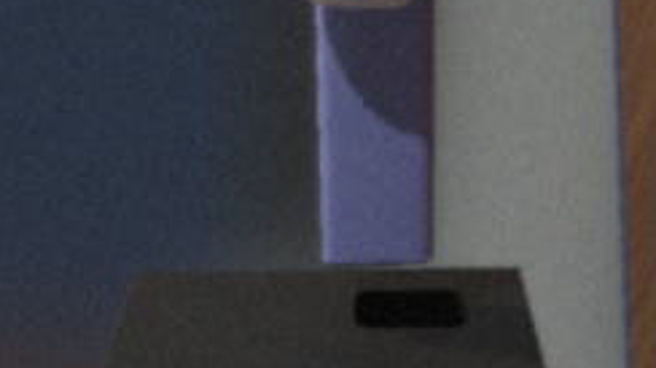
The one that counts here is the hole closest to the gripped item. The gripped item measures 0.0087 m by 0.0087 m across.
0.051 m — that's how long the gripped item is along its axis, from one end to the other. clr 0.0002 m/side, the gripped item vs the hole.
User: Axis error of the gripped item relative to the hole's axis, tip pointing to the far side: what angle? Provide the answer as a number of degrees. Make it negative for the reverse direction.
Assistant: 0.3
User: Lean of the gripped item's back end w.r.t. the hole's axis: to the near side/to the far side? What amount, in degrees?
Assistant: 0.3° to the near side
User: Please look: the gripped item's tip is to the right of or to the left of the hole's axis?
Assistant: left
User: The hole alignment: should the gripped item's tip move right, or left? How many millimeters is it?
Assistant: 2.5 mm right
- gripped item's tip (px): (378, 249)
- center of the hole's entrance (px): (410, 308)
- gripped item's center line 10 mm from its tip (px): (376, 125)
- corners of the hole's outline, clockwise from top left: (353, 290), (463, 288), (469, 327), (353, 328)
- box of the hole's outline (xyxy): [353, 288, 469, 328]
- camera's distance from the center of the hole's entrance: 14.4 cm
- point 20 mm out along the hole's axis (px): (410, 60)
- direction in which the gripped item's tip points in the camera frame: [0.03, 0.90, 0.43]
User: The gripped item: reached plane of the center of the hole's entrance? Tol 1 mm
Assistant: no
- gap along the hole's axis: 5.1 mm
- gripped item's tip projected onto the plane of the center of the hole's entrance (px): (378, 309)
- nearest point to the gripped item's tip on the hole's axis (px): (410, 247)
